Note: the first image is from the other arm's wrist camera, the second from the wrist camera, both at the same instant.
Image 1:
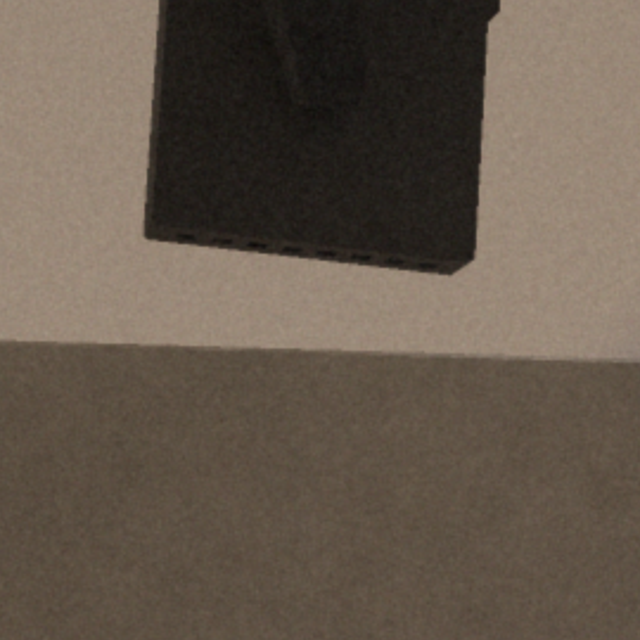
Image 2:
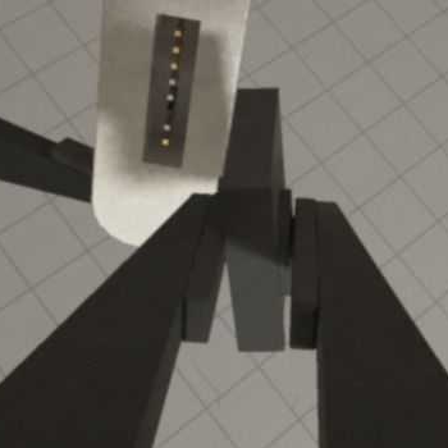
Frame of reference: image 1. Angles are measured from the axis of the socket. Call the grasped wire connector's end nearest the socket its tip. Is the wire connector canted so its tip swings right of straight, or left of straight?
Left

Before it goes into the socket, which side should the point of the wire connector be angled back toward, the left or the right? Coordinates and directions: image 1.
It should be angled back toward the right.

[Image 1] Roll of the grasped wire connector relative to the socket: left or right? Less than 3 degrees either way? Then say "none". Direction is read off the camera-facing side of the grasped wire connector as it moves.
right

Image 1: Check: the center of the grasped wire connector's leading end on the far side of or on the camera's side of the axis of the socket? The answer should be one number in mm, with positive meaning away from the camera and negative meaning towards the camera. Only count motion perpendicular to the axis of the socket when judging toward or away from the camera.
14

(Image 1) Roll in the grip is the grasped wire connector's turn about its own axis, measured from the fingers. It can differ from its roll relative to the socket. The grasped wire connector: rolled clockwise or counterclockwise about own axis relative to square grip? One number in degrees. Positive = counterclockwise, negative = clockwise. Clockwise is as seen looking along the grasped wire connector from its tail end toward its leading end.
6

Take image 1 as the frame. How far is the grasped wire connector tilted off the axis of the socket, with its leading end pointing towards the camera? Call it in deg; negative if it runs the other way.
0
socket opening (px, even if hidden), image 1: (291, 376)
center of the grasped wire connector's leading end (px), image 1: (309, 251)
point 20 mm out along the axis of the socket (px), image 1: (300, 58)
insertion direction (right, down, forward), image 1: [-0.03, 1.00, -0.07]
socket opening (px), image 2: (169, 95)
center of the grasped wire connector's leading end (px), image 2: (264, 163)
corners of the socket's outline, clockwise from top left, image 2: (156, 13), (201, 20), (181, 168), (141, 162)
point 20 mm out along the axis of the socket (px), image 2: (145, 182)
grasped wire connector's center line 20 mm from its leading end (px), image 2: (253, 274)
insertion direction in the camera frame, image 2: [0.03, -0.58, 0.81]
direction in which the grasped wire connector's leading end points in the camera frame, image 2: [0.04, -0.61, 0.80]
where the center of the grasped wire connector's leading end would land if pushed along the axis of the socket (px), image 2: (269, 117)
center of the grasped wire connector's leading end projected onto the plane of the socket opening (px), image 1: (305, 408)
